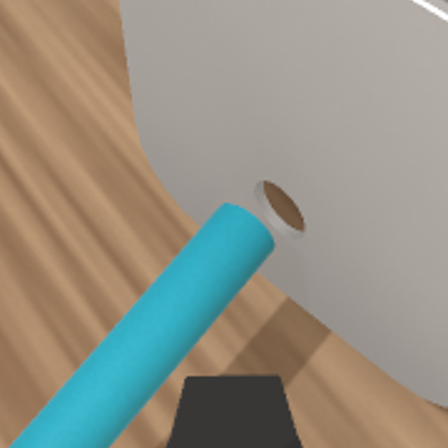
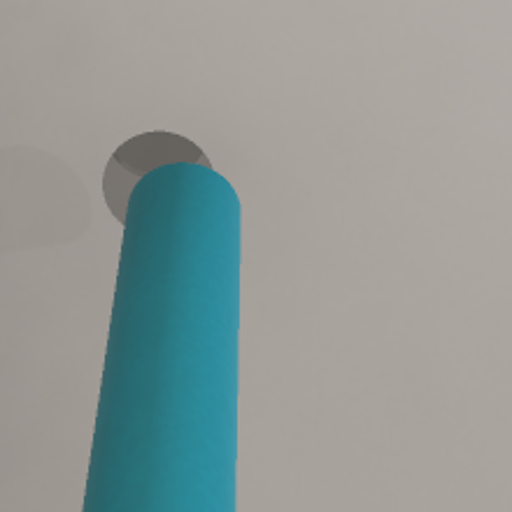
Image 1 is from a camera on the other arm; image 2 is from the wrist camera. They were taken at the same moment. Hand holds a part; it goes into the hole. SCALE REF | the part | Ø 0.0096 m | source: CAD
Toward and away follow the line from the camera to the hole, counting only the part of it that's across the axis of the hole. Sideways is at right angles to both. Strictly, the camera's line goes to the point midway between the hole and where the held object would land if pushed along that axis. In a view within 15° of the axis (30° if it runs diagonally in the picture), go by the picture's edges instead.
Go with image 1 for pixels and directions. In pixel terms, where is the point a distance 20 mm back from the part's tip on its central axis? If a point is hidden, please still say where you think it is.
(157, 333)

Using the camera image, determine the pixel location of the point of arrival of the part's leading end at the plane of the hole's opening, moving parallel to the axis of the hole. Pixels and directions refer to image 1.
(280, 201)

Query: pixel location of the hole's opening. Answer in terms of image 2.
(158, 184)

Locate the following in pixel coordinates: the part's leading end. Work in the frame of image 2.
(184, 212)

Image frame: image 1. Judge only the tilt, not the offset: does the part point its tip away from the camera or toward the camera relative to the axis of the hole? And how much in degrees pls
1° away

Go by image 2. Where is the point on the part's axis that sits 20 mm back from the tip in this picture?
(172, 351)

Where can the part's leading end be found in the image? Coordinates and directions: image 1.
(246, 228)

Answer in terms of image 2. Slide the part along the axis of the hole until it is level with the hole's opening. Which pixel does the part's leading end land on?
(182, 184)

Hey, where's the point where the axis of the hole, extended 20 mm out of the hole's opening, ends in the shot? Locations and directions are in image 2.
(161, 274)

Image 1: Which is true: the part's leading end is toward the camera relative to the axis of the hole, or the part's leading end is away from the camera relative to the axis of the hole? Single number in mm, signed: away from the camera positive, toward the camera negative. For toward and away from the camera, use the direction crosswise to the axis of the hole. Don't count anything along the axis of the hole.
-1.9

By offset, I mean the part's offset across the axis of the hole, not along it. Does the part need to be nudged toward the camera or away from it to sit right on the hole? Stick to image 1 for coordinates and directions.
Away from it

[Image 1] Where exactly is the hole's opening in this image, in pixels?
(279, 210)

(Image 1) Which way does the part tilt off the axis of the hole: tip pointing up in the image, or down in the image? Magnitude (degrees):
10° up

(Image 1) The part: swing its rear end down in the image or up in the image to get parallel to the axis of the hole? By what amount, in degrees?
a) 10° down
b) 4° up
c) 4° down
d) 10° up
d
